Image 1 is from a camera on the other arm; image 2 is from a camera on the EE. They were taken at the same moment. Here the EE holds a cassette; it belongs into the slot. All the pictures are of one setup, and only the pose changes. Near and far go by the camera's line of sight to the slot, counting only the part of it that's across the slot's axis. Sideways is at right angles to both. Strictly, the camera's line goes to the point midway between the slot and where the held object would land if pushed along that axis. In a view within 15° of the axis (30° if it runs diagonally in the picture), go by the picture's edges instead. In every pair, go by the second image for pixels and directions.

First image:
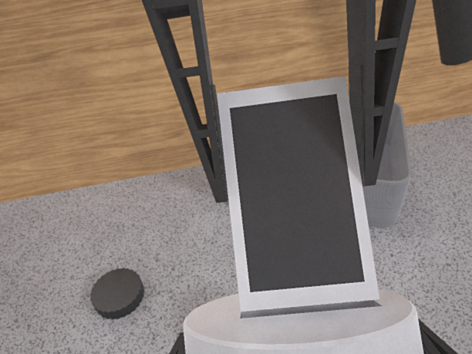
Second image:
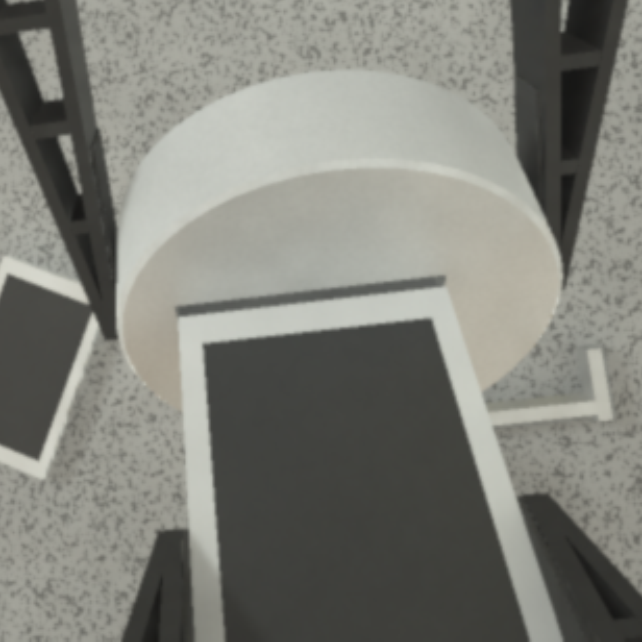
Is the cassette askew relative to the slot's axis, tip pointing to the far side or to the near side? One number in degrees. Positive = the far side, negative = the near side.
0

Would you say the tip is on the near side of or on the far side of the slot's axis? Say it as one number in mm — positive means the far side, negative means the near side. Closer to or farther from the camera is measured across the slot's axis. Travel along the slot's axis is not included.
0

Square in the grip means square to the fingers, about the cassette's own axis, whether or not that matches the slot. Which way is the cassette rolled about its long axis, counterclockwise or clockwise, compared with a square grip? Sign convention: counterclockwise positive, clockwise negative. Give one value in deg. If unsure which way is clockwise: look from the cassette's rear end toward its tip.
0

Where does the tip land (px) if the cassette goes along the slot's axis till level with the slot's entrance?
(309, 306)

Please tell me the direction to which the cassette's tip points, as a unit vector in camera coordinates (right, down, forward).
[-0.03, -0.66, 0.75]

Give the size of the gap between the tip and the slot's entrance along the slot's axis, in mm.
2

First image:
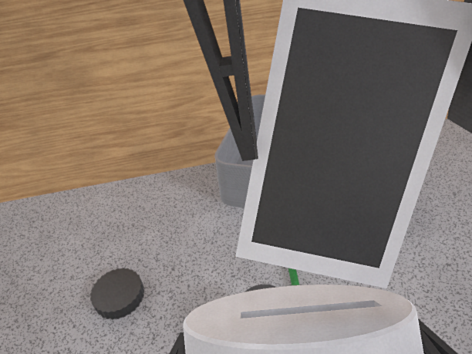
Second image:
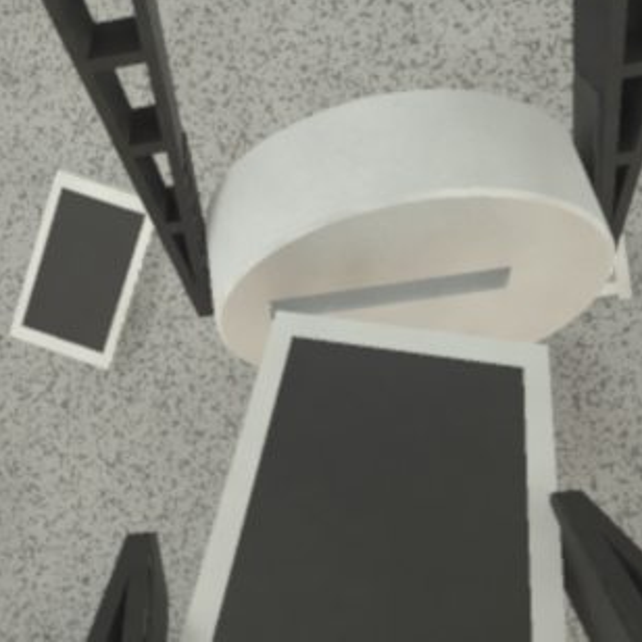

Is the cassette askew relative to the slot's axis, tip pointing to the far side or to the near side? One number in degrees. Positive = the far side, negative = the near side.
25

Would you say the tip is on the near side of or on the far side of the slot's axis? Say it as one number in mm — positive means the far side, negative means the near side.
-10

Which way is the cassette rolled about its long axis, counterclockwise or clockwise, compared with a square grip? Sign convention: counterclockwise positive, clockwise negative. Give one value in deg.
-3

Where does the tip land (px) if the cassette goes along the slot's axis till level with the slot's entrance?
(386, 264)

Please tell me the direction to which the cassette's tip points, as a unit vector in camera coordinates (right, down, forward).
[0.29, -0.51, 0.81]

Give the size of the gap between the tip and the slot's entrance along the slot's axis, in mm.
13

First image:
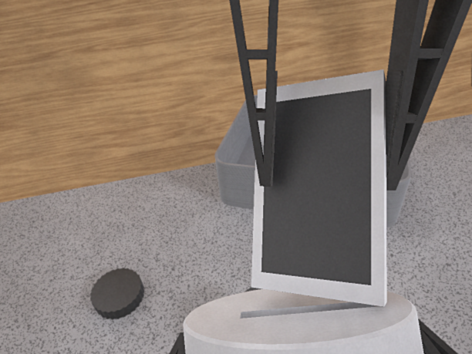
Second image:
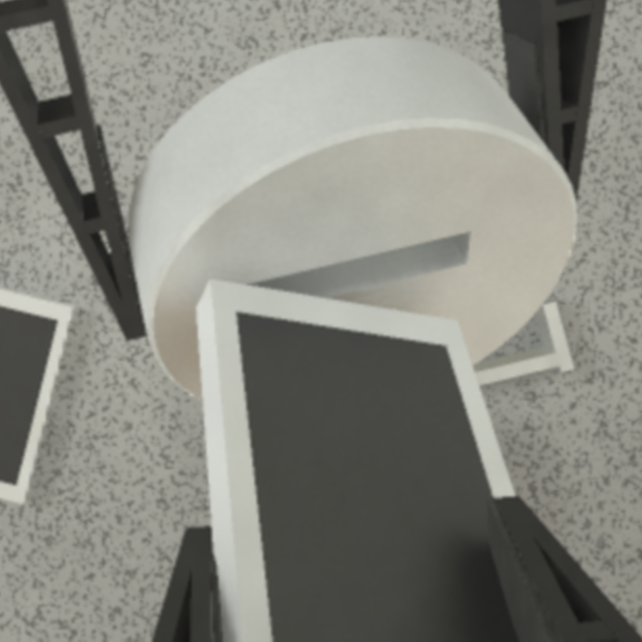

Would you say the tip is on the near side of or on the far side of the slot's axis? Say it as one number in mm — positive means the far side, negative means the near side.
2

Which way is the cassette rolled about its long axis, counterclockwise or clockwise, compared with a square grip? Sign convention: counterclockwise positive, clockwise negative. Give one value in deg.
-25

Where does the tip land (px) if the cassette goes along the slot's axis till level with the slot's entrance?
(321, 296)

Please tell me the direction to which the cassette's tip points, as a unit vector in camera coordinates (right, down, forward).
[-0.03, -0.66, 0.75]

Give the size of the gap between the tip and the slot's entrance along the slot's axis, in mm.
3

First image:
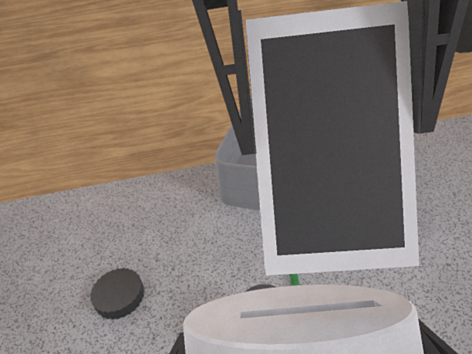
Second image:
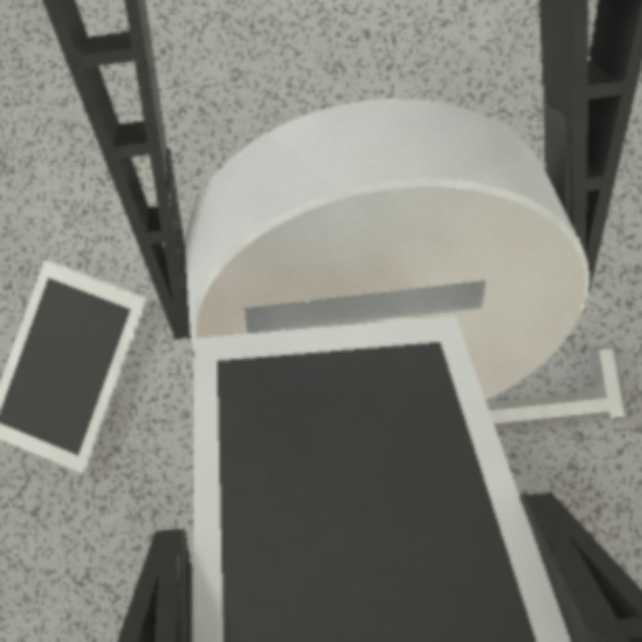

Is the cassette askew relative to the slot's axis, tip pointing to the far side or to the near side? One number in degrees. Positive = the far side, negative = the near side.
11

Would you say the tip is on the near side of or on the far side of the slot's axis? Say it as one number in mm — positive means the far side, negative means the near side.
-10

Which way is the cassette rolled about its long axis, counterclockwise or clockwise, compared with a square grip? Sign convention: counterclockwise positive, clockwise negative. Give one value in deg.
0

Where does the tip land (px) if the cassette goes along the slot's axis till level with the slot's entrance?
(312, 280)

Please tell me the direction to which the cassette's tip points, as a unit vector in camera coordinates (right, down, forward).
[0.03, -0.51, 0.86]

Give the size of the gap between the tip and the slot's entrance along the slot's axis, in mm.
12

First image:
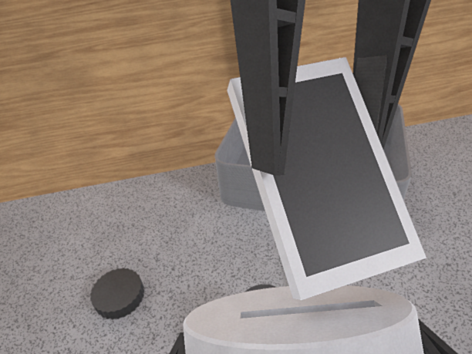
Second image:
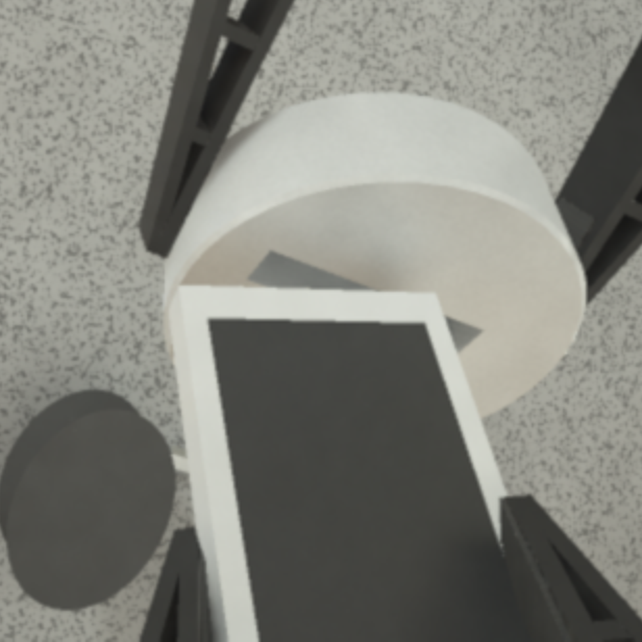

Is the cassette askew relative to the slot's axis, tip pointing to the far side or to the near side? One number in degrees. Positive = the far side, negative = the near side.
-10

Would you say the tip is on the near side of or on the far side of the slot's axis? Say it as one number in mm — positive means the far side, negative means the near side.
-12

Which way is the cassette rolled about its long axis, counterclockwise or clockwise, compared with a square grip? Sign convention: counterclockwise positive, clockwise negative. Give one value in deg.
-20

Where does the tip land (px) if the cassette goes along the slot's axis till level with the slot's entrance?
(299, 260)

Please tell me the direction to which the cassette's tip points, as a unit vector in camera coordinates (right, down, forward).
[-0.11, -0.74, 0.66]

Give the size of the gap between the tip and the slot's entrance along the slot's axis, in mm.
8
